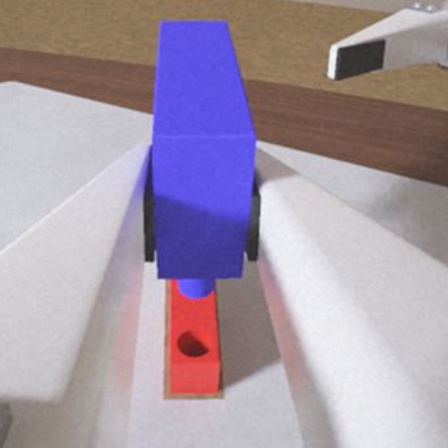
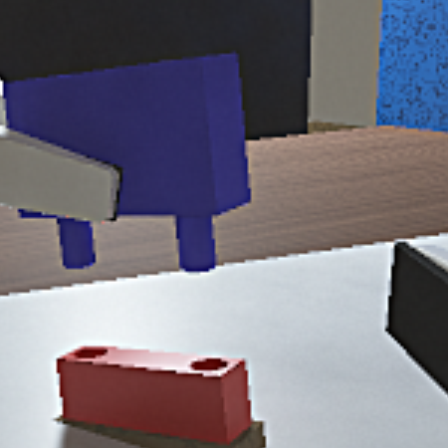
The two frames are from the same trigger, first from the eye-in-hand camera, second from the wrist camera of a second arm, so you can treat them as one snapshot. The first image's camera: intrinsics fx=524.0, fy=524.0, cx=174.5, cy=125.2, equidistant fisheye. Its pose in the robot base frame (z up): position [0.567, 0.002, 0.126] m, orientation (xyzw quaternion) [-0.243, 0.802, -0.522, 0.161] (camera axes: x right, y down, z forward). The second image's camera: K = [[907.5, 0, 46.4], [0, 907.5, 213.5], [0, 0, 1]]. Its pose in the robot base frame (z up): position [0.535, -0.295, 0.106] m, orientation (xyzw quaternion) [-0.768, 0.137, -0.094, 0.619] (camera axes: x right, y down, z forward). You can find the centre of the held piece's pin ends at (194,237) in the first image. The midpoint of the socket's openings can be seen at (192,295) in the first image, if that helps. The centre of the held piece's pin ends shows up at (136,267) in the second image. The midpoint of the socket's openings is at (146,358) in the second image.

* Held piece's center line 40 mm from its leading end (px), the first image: (197,104)
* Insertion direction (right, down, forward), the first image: [0.00, 0.86, 0.51]
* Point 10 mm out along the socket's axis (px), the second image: (142,320)
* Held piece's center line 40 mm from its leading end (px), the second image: (118,107)
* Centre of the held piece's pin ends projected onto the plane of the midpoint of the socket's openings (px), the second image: (146,358)
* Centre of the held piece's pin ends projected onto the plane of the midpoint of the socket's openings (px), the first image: (192,295)
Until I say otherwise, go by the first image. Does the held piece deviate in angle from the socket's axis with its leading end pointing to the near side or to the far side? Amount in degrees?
0°
